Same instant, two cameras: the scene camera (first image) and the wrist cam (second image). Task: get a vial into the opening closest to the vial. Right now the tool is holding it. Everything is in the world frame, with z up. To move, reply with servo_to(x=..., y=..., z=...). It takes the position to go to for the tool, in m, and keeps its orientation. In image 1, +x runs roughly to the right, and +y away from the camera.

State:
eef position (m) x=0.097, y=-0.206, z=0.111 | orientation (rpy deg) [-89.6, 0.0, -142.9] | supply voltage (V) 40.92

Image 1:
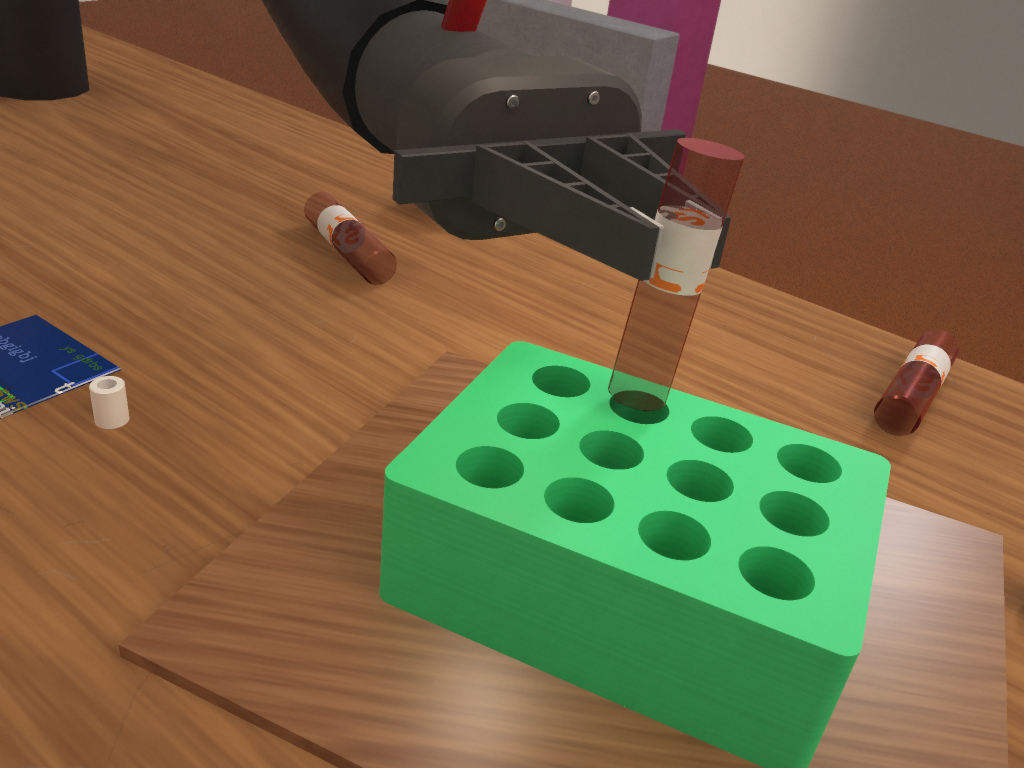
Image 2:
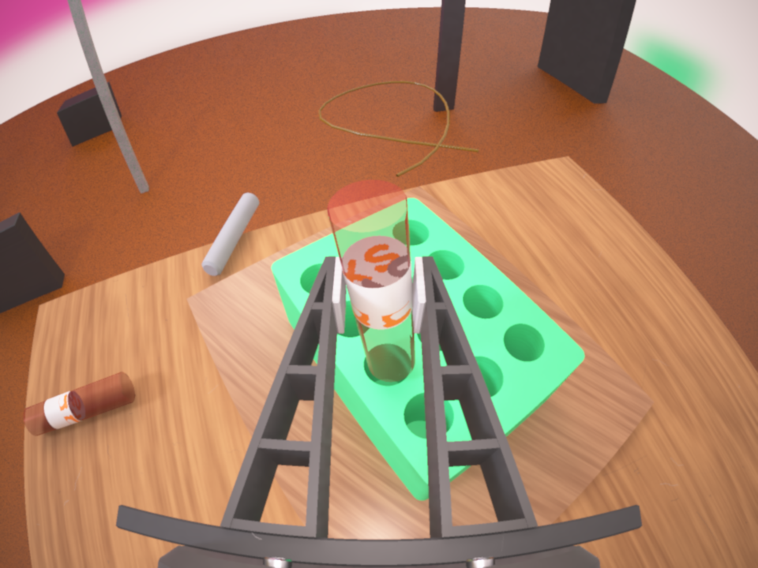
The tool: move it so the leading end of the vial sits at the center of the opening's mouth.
servo_to(x=0.099, y=-0.205, z=0.107)
